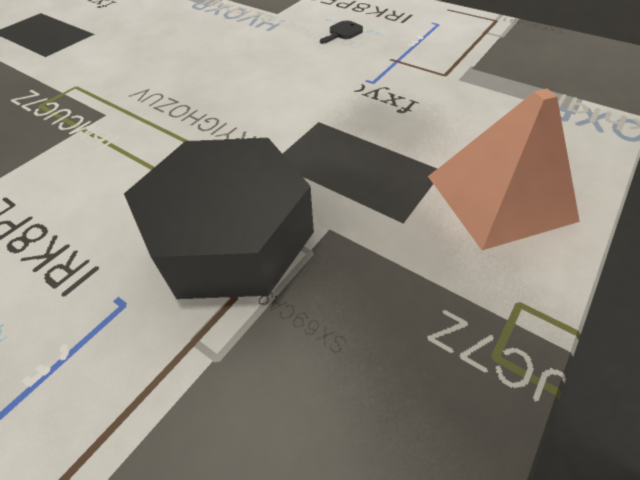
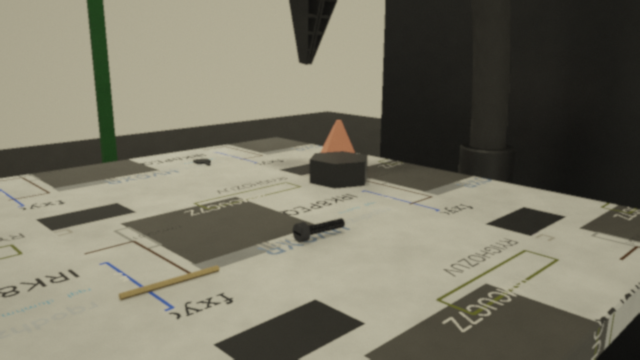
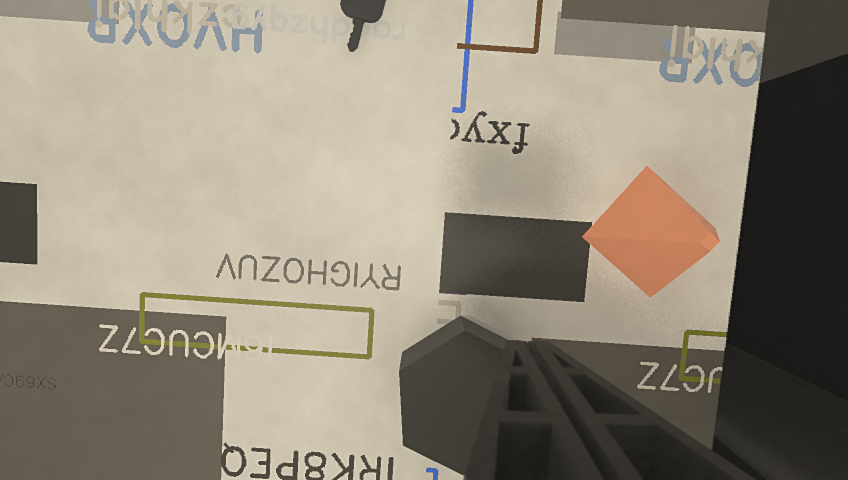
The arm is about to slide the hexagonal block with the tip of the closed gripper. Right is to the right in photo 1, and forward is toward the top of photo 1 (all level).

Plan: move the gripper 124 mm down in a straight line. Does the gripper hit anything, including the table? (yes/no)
no
